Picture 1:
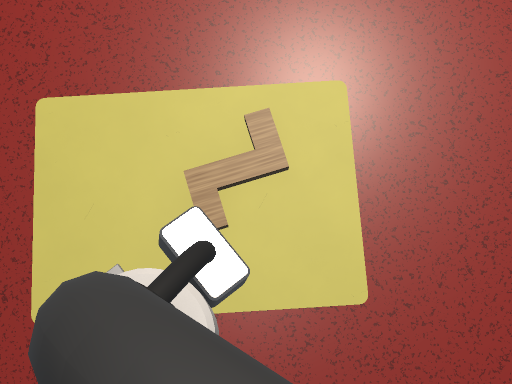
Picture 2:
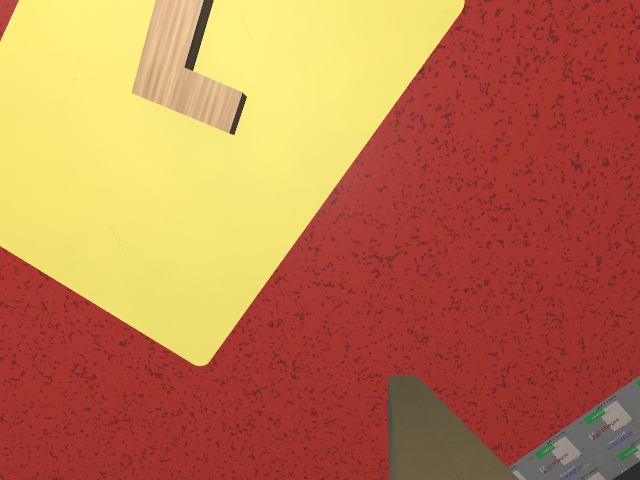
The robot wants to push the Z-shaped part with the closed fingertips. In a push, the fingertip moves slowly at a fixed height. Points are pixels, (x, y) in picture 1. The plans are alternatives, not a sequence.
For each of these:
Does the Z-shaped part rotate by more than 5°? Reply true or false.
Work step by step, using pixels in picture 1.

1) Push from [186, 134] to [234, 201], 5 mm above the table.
Center of mass: [236, 170]
Looking along the push, its line passes 19 mm right of the center of mass.
Pushing on the right turns it counterclockwise.
Answer: true

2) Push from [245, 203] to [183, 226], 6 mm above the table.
Center of mass: [236, 170]
Looking along the push, its line passes 35 mm left of the center of mass.
Pushing on the left turns it clockwise.
Answer: true

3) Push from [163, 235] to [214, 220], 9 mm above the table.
Center of mass: [236, 170]
Looking along the push, its line passes 43 mm right of the center of mass.
Pushing on the right turns it counterclockwise.
Answer: true
